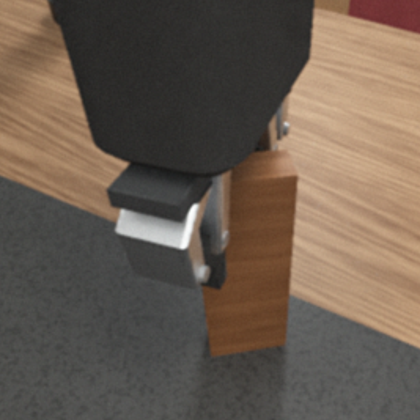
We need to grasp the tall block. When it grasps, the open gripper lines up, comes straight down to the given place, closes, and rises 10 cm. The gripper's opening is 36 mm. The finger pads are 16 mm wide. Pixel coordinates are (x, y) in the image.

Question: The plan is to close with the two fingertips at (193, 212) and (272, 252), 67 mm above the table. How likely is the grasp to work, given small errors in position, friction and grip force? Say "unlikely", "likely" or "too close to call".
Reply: too close to call
